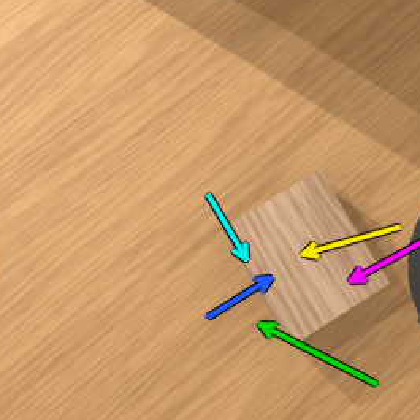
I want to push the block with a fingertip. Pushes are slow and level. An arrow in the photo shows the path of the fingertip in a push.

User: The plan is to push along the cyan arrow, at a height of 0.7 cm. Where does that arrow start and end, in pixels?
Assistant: From (208, 195) to (246, 259)

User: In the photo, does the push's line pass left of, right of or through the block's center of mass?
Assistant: Left of it

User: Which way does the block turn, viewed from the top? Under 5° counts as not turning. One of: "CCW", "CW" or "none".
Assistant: CCW
